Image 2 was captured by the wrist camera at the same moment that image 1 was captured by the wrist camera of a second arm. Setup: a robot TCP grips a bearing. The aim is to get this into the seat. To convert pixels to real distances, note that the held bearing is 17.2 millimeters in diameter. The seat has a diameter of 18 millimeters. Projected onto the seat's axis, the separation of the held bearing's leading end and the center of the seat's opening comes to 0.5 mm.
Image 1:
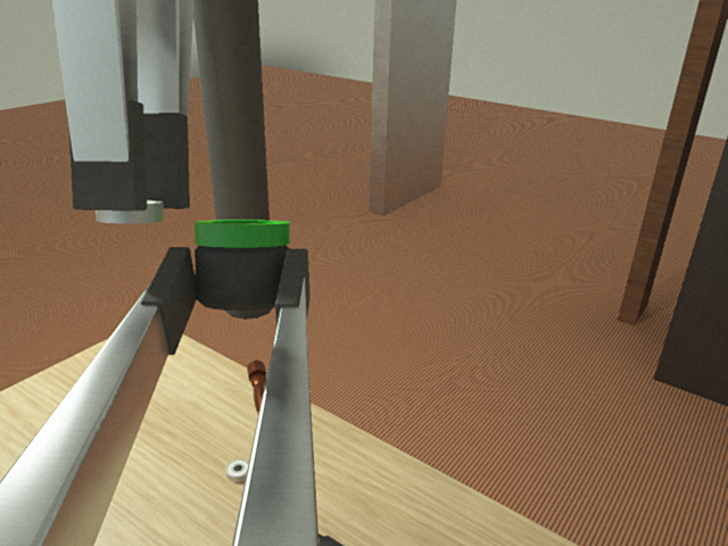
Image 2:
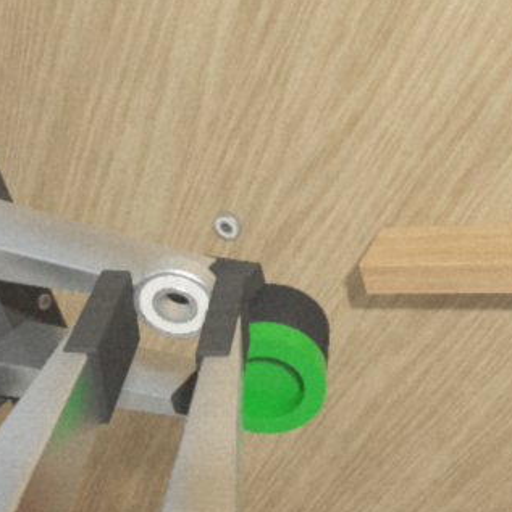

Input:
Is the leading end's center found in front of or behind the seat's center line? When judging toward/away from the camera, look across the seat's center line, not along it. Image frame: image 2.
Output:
In front

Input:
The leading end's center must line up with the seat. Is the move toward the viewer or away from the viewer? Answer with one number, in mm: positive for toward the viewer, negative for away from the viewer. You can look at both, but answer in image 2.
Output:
-21.1

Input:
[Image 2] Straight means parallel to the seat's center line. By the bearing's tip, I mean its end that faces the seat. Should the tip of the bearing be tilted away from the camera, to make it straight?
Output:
Yes

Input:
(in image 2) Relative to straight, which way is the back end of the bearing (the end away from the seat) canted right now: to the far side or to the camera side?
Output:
Far side
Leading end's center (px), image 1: (130, 220)
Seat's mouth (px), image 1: (242, 222)
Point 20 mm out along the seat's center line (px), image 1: (241, 152)
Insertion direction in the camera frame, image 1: [-0.01, 0.99, 0.13]
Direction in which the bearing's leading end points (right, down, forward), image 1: [-0.04, 0.99, 0.17]
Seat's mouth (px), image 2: (264, 388)
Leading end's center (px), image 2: (180, 291)
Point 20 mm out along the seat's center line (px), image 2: (255, 450)
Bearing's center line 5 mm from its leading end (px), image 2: (175, 305)
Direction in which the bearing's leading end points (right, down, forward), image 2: [0.05, -0.58, 0.81]
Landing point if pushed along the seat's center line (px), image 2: (180, 290)
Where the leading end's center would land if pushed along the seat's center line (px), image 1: (130, 222)
